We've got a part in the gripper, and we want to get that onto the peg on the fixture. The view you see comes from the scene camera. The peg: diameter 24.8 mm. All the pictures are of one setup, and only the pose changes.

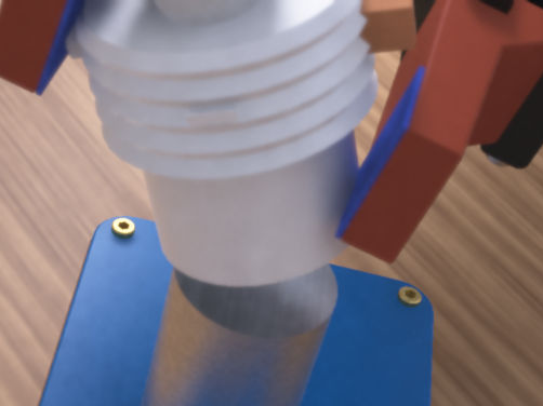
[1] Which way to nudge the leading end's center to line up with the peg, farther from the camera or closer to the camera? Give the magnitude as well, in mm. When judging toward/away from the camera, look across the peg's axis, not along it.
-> farther, 1 mm
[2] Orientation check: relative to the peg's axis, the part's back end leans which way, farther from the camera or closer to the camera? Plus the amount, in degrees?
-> farther, 3 deg
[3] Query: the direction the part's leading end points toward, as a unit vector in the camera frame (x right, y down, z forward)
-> [0.17, 0.79, 0.58]

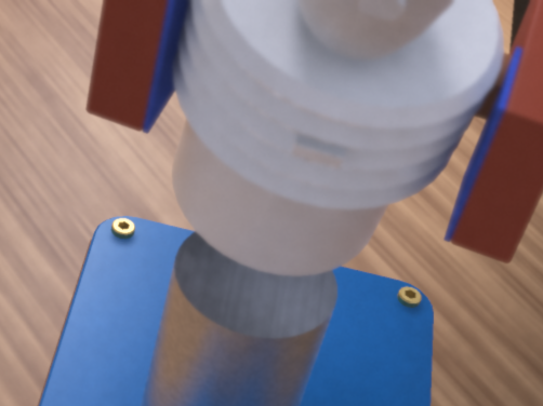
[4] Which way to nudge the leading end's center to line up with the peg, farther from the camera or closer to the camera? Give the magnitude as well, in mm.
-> farther, 2 mm
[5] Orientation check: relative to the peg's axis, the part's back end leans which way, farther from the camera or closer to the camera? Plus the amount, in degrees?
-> closer, 10 deg
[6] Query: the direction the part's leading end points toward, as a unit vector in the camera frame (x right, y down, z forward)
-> [-0.22, 0.57, 0.79]
